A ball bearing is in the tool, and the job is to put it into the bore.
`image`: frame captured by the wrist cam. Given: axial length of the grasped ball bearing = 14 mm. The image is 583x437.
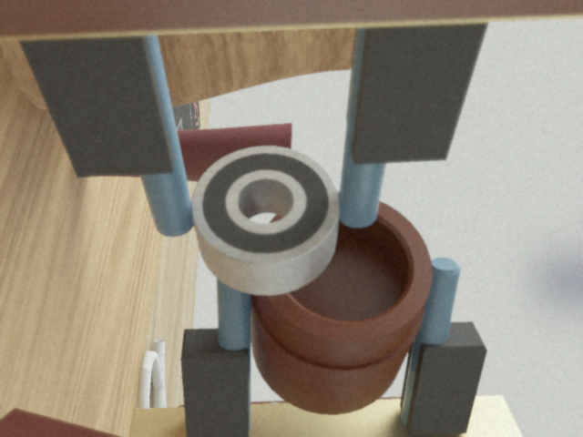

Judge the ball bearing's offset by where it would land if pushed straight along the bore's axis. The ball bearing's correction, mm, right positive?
21.3 mm
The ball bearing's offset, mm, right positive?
-21.3 mm
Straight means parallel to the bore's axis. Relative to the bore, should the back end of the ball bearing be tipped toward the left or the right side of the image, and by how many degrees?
Toward the right side, 2 degrees
